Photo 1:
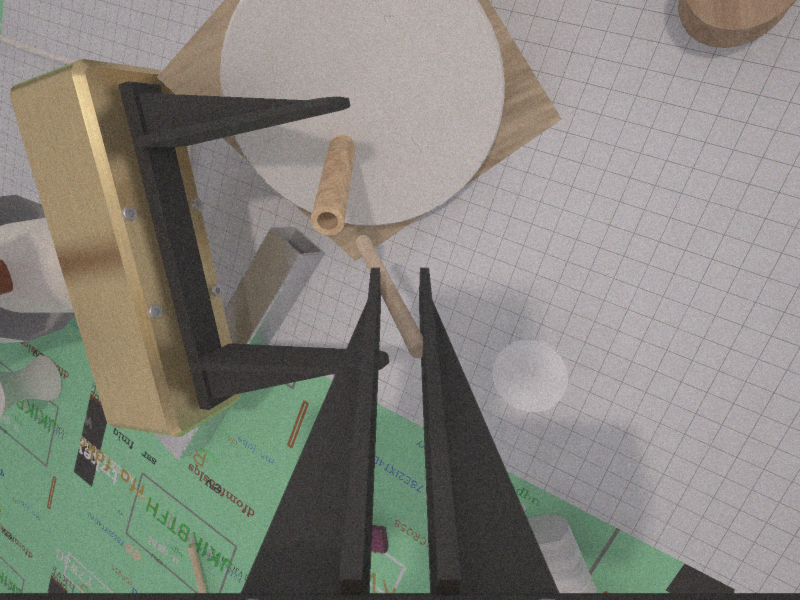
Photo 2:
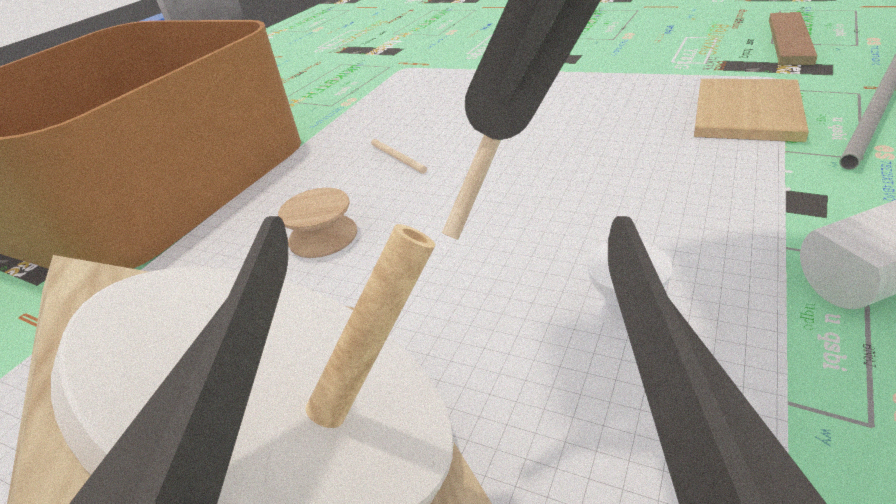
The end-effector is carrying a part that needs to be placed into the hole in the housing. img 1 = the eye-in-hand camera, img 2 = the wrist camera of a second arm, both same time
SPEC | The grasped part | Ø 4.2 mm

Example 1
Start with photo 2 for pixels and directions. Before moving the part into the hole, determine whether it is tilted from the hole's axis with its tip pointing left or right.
Right

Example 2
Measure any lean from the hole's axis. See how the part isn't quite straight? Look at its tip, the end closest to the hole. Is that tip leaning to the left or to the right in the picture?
Right

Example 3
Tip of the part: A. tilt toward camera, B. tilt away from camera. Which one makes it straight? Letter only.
B

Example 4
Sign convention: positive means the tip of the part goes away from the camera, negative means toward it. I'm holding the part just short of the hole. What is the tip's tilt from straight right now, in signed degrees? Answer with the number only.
-18

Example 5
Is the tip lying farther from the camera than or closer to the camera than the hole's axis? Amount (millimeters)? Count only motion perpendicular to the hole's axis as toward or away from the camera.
10 mm farther
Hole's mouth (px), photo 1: (327, 221)
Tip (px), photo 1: (362, 241)
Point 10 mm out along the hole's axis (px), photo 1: (323, 240)
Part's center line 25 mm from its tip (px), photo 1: (386, 286)
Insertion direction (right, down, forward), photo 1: [0.00, -0.65, 0.76]
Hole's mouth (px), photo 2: (415, 235)
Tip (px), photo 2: (449, 236)
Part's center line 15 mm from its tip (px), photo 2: (475, 177)
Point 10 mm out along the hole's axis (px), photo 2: (436, 194)
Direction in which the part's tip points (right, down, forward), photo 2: [-0.39, 0.92, -0.02]
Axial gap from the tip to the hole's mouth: 1 mm
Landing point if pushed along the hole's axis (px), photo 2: (448, 239)
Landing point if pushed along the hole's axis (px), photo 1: (362, 239)
